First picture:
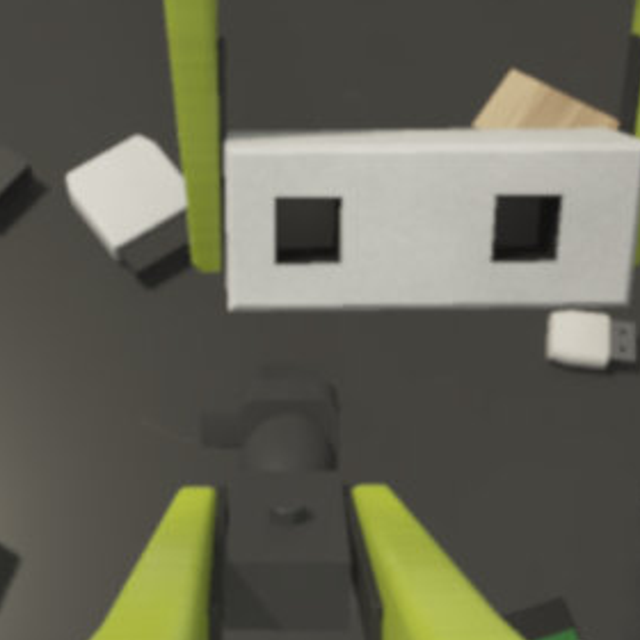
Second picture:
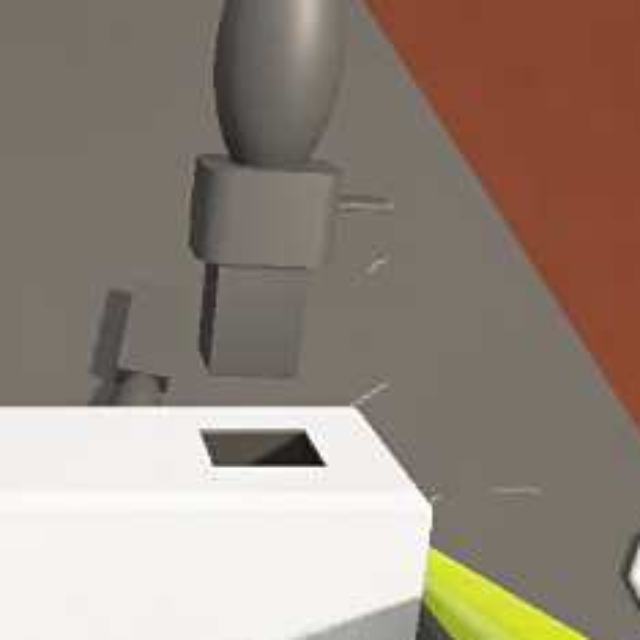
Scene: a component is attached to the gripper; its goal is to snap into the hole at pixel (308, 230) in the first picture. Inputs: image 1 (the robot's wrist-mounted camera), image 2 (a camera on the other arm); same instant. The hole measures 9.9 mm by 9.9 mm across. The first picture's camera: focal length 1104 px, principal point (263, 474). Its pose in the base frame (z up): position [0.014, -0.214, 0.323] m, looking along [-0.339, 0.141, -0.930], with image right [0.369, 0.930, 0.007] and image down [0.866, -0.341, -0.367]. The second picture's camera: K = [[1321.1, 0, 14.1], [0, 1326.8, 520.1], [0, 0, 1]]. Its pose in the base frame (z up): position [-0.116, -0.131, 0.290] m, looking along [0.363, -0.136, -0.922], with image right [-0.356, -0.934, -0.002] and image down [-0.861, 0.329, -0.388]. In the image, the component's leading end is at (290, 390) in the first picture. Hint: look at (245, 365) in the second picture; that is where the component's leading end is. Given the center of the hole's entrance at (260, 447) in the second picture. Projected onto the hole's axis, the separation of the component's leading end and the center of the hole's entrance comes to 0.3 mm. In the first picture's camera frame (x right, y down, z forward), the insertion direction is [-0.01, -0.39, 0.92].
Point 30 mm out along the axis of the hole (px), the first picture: (319, 273)
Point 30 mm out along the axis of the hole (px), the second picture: (286, 109)
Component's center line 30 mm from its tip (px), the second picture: (277, 79)
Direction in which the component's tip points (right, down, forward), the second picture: [-0.04, 0.92, 0.39]
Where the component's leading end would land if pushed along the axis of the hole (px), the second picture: (245, 368)
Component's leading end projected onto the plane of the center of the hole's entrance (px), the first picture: (290, 390)

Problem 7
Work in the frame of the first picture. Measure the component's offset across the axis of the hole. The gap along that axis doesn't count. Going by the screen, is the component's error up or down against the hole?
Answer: The error is down on the screen.

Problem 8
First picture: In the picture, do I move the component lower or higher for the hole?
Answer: Move it higher in the picture.

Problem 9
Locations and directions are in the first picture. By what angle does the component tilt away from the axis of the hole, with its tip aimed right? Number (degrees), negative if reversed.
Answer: 2

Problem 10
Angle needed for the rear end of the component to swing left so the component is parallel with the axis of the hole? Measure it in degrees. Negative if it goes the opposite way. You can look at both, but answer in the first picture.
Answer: -2

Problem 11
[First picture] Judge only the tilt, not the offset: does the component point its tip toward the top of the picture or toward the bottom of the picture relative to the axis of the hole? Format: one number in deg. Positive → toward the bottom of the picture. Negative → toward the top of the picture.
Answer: 0

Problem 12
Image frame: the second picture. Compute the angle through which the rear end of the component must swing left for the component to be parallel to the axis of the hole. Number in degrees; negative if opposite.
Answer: 2
